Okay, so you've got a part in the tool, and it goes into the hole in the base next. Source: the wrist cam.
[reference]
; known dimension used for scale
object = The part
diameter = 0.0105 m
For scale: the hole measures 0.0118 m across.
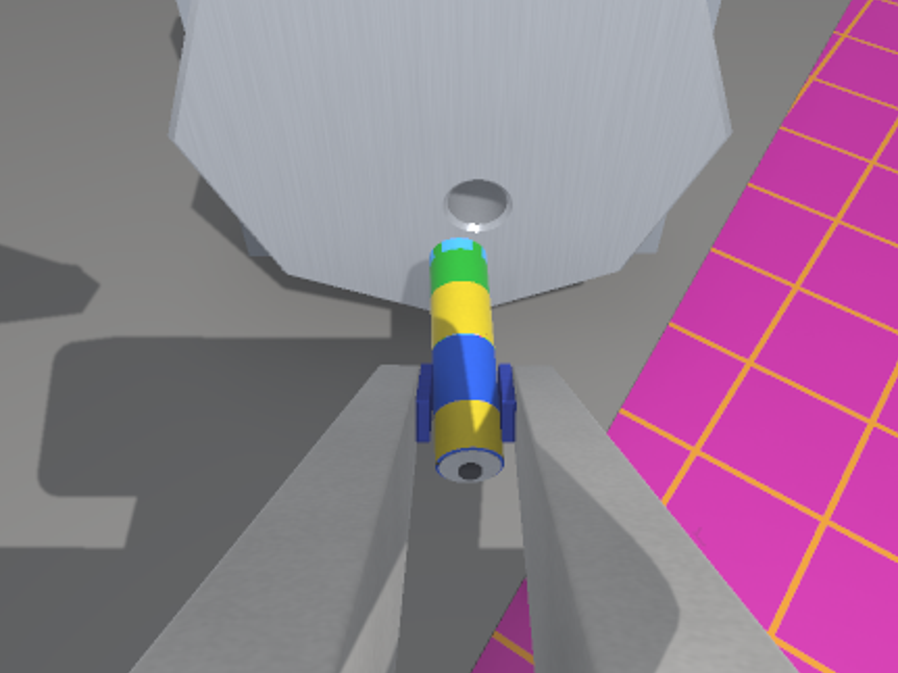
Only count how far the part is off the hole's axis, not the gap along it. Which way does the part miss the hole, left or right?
left
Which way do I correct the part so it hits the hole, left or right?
right
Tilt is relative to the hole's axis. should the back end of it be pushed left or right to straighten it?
left
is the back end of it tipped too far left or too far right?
right
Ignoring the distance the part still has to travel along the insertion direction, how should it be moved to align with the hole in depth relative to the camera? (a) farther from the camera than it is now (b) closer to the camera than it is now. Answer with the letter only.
a
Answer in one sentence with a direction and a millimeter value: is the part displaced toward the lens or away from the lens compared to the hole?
It is displaced 2.7 mm toward the lens.
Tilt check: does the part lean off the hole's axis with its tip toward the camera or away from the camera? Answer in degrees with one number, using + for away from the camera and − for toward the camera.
0
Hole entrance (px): (477, 206)
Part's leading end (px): (457, 256)
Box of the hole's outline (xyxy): [447, 183, 507, 227]
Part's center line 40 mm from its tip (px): (468, 444)
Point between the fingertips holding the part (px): (465, 382)
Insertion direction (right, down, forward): [-0.02, -0.79, 0.61]
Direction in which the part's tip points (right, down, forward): [-0.05, -0.80, 0.60]
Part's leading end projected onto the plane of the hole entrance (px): (457, 196)
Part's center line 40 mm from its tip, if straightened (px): (460, 444)
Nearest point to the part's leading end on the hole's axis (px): (479, 266)
